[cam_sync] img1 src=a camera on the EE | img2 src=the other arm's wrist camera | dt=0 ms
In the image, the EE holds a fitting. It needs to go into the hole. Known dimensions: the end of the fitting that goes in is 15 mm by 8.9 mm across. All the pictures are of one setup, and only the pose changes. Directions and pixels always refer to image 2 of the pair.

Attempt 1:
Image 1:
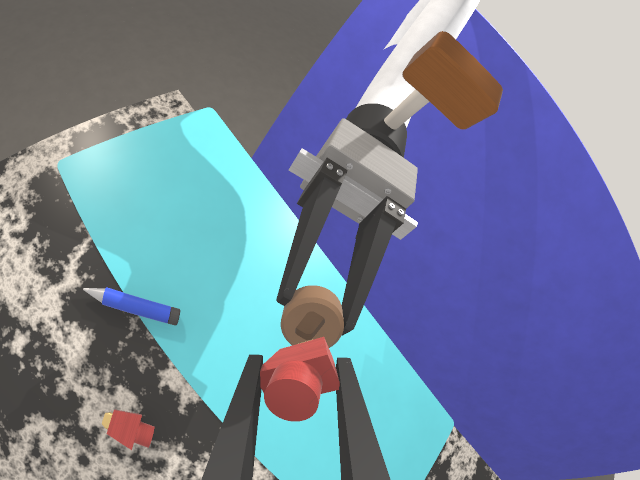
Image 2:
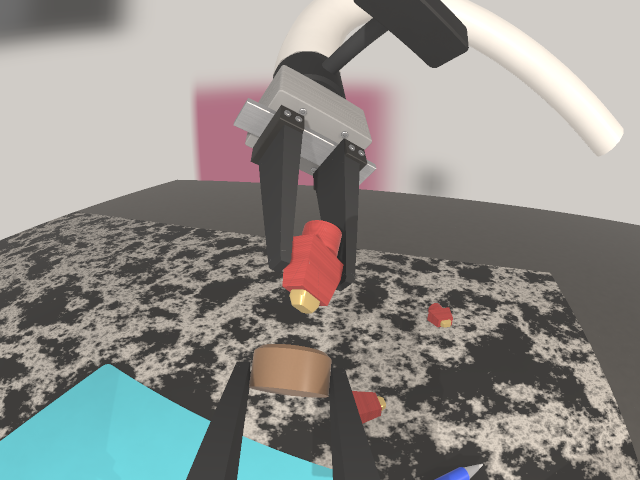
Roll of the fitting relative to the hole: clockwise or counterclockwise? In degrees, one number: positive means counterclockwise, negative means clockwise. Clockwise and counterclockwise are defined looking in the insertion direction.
-34
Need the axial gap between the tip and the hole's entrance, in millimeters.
21 mm

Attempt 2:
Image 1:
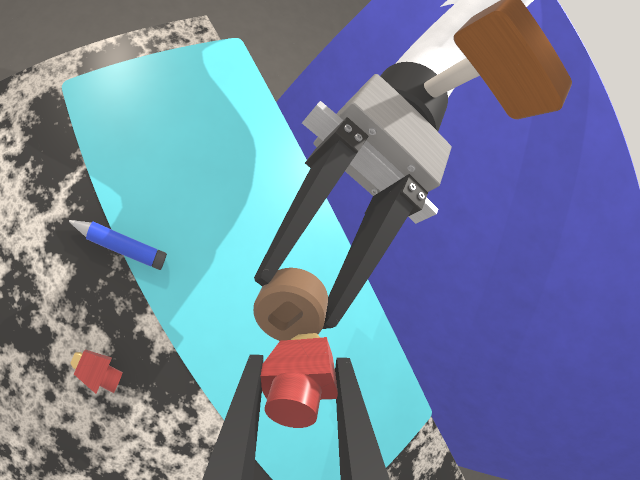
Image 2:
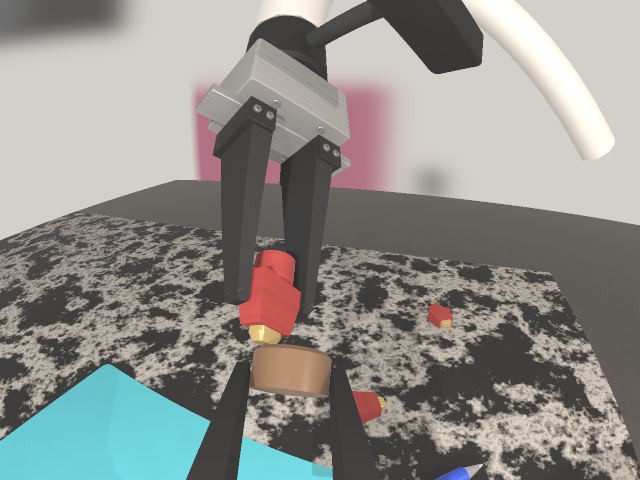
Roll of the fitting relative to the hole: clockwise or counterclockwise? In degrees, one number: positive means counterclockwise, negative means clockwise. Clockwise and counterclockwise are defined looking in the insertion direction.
-33
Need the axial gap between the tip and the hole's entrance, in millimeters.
2 mm

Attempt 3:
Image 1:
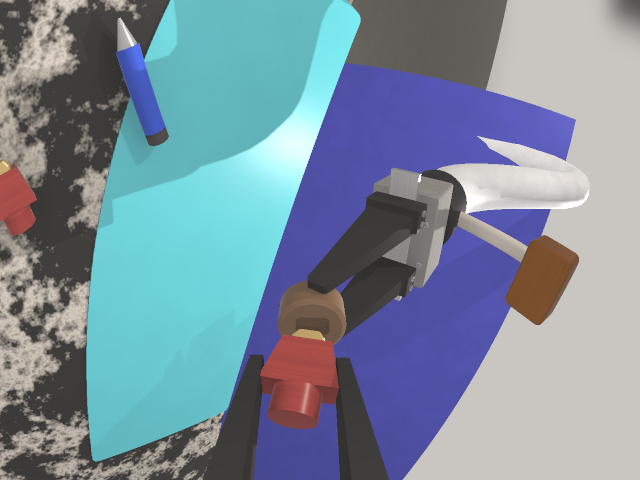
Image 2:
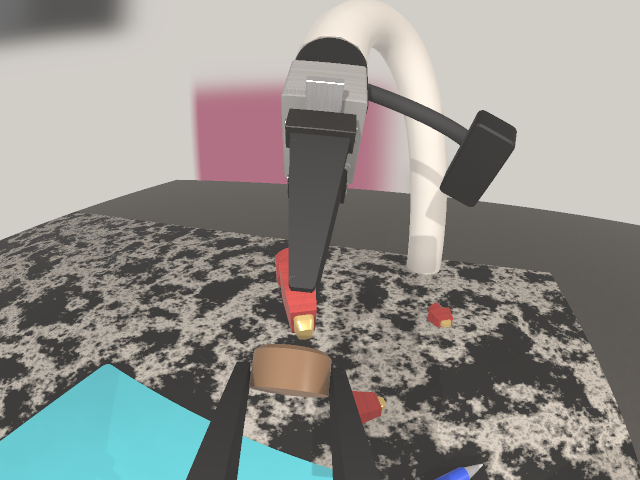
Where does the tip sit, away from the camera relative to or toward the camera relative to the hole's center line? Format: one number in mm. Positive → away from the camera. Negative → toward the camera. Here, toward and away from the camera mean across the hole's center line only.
+1
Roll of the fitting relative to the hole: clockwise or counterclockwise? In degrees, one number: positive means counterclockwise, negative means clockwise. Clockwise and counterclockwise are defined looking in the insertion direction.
0
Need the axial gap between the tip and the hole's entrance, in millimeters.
9 mm
